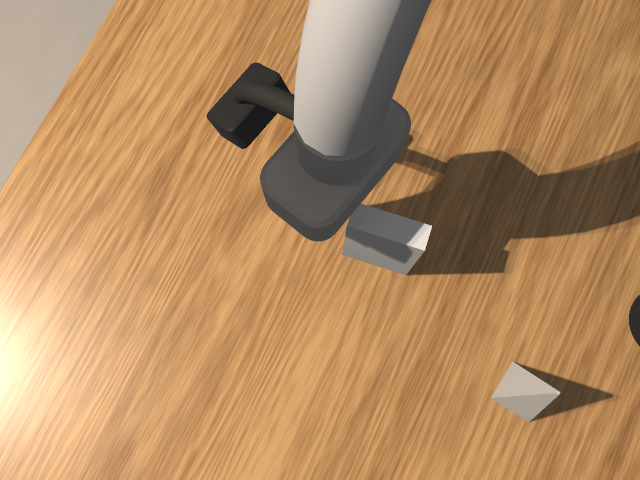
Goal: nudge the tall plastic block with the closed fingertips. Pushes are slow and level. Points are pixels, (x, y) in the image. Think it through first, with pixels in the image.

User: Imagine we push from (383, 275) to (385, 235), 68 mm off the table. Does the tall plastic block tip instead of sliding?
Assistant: Center of mass: (382, 241)
The push is 68 mm up, and the edge of the base is 11 mm past the center of mass.
Tipping takes table friction over about 0.2, and most tables have more.
Answer: Yes.
